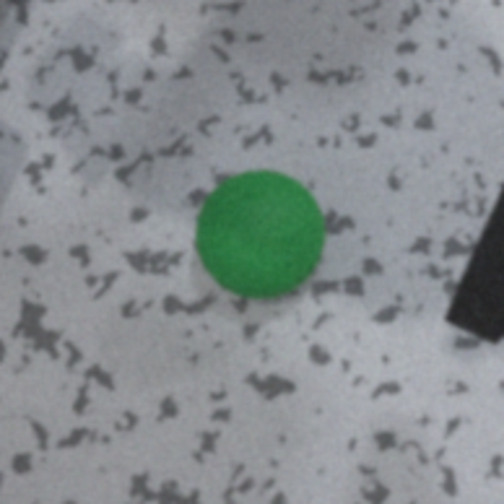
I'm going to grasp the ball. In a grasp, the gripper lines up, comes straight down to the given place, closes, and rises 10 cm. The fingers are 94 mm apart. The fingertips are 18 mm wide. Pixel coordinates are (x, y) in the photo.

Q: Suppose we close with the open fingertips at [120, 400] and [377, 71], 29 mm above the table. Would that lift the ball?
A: No.
